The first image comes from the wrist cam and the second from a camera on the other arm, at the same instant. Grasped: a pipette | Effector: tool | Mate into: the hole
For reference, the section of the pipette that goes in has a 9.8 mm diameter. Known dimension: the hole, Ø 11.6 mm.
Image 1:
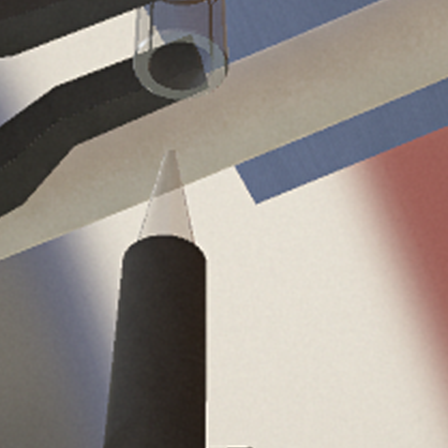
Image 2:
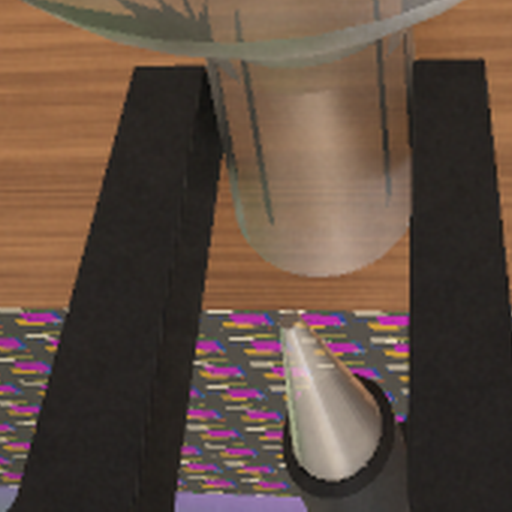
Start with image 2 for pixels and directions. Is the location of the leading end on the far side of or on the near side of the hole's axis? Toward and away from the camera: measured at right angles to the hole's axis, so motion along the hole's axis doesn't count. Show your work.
Image 2: leading end at (289, 319), hole at (328, 189)
Image 1: leading end at (170, 153), hole at (180, 67)
Let g be the gap along the axis, d the offset away from image 2's camera, and s the offset to the right in image 2
s ≈ -5.2 mm
In image 2 it looks 10.8 mm out along the axis: 0.55 g - 0.83 d - 0.03 s = 10.8
In image 1 it looks -1.7 mm across the axis (right is positive): 0.99 d - 0.14 s = -1.7
Solving: g = 15.7 mm, d = -2.5 mm
Answer: Near side
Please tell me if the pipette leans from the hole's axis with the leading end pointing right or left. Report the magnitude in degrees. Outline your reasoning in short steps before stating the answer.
Leading end at (289, 319)
30 mm back along its center line: (347, 454)
If it were straight, that would be at (312, 462)
The difference has a component of 35.7 px right
At about 9.23 px/mm, that's 35.7 / 9.23 = 3.9 mm
Its tail end leans asin(3.9 / 30) = 7° that way, so its leading end points left
Answer: 7° left
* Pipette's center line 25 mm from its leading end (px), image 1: (164, 264)
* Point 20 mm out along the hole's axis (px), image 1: (180, 151)
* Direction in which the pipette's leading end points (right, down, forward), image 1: [-0.03, -0.69, 0.73]
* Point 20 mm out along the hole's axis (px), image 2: (341, 306)
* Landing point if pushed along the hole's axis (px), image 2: (273, 225)
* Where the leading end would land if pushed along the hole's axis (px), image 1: (171, 89)
